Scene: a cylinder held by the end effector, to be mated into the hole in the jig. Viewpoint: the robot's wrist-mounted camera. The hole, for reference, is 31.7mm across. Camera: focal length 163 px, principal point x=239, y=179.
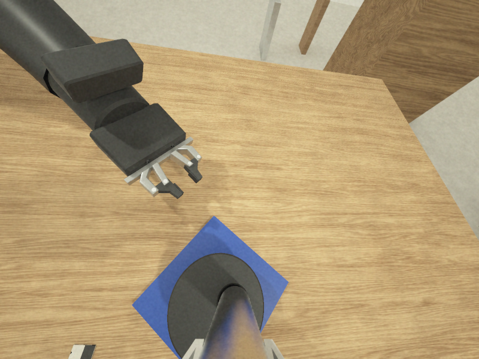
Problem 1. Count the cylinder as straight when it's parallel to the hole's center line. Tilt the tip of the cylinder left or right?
Left
